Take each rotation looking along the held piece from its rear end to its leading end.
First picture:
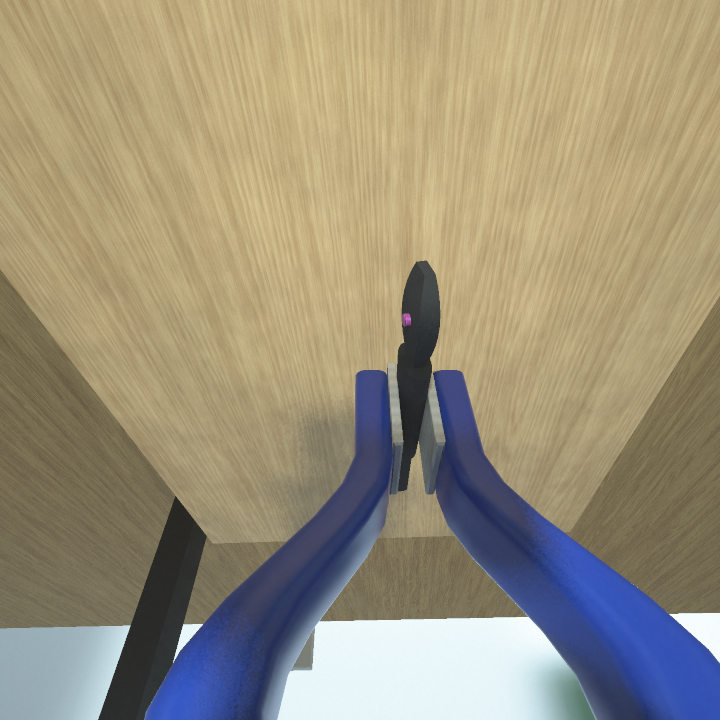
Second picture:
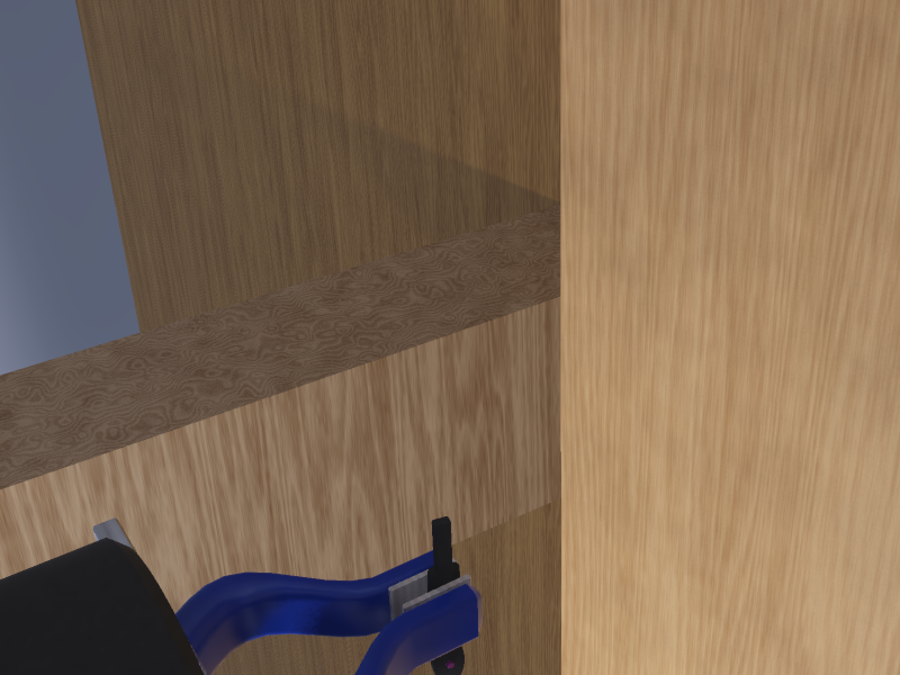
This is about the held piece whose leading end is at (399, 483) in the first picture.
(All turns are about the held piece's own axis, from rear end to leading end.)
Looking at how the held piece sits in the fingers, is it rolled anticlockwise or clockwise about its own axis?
Anticlockwise

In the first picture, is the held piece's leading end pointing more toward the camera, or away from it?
Away

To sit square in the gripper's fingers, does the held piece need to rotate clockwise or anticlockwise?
Clockwise
